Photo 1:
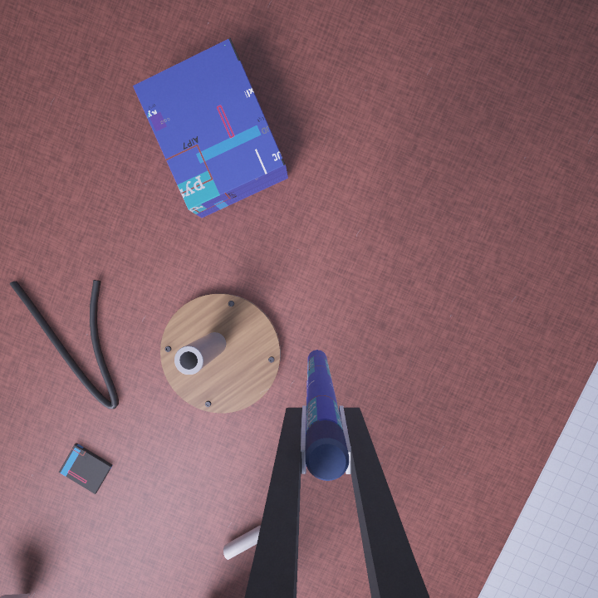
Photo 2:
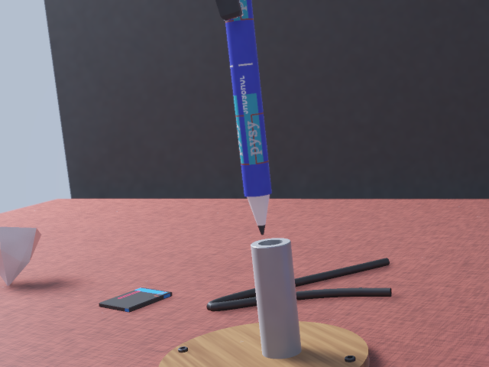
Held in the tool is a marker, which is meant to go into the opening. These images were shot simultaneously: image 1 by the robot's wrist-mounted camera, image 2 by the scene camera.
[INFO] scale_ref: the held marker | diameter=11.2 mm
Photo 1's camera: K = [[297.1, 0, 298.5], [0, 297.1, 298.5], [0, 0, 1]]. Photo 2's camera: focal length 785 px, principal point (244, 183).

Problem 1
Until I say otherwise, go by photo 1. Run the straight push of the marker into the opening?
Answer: Not yet. Shift the marker 92.8 mm left and 12.3 mm toward the bottom of the picture. Then push it straight in.
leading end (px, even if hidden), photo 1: (316, 352)
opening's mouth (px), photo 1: (188, 360)
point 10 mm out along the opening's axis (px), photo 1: (182, 364)
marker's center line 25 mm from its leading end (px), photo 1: (317, 363)
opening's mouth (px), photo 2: (270, 242)
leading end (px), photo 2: (262, 234)
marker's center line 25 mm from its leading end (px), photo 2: (256, 174)
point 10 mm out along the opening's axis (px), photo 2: (268, 224)
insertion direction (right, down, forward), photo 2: [0.10, 0.98, 0.14]
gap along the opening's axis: 24.1 mm
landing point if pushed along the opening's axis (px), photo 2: (268, 291)
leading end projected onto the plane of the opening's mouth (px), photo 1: (315, 344)
